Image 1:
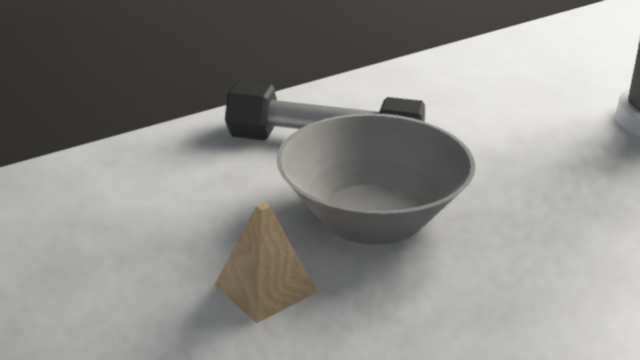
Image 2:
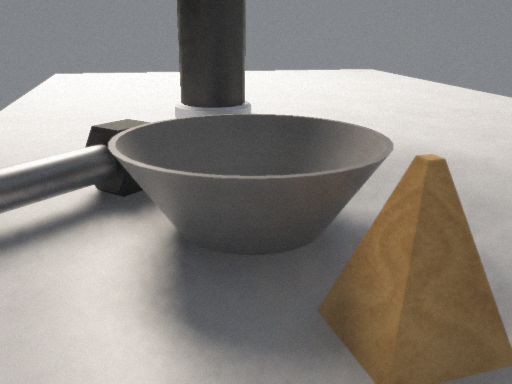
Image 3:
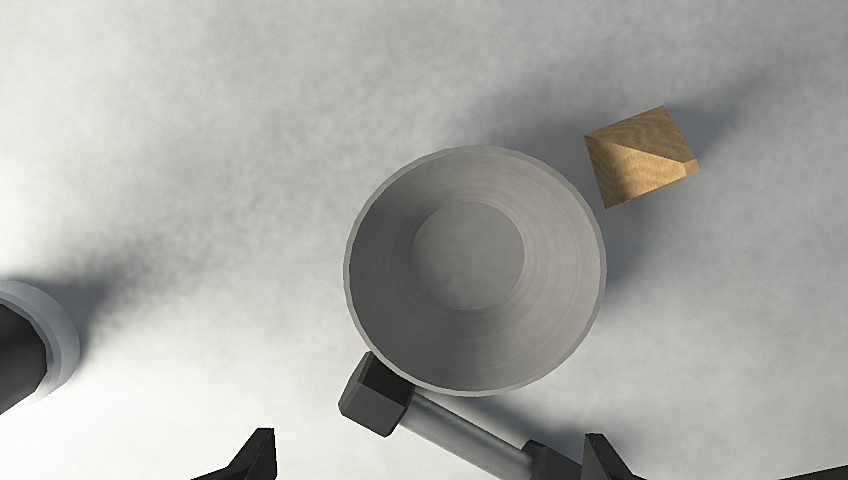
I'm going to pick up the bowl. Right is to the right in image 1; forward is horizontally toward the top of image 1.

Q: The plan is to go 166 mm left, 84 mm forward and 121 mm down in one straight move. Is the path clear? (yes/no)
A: yes
